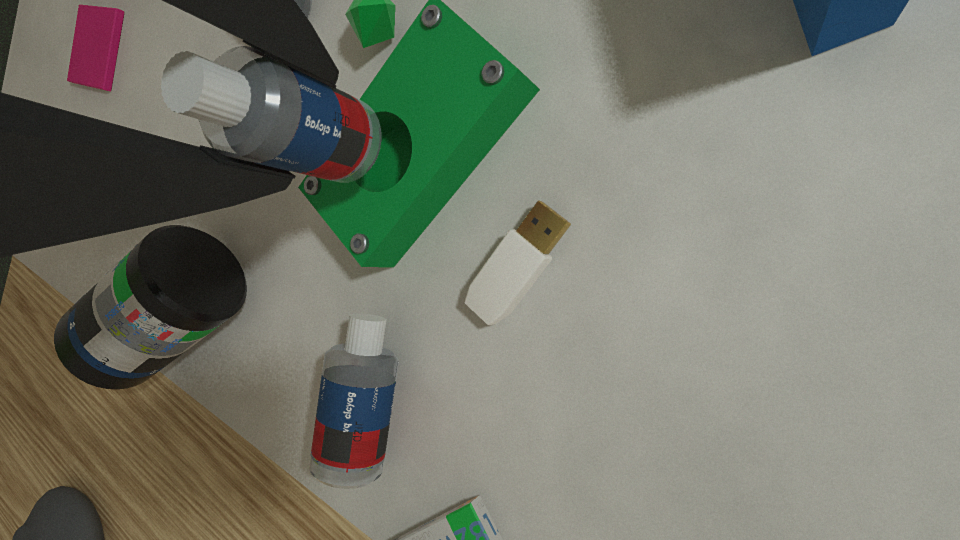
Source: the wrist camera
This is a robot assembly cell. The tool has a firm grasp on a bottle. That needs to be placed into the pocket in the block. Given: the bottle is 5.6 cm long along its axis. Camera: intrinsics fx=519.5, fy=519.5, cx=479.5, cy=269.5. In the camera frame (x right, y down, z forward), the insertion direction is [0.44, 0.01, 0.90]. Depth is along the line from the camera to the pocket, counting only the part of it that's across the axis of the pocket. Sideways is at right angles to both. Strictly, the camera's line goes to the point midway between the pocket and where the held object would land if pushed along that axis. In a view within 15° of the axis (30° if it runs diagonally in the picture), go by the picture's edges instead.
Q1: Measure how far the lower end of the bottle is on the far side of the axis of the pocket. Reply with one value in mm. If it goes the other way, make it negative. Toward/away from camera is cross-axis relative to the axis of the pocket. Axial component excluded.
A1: +0.4
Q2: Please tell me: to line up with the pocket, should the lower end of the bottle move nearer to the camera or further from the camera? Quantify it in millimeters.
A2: 0.4 mm nearer
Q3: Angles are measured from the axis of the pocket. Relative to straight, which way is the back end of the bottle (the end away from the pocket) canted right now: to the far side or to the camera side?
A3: Camera side
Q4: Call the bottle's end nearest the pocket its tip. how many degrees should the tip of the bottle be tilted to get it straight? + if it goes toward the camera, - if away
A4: +3.8°
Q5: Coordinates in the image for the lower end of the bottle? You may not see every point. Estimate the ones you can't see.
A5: [349, 142]
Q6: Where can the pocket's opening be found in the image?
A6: [378, 151]
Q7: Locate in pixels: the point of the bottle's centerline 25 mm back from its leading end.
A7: [291, 121]
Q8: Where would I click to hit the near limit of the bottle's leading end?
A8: [377, 151]
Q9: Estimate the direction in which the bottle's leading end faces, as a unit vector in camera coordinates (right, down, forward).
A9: [0.38, -0.01, 0.92]
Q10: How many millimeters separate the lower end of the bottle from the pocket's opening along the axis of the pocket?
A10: 13.7 mm
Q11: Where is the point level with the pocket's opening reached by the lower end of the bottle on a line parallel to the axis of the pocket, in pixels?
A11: [377, 151]
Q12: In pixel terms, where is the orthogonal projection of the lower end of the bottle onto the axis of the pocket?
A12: [350, 142]
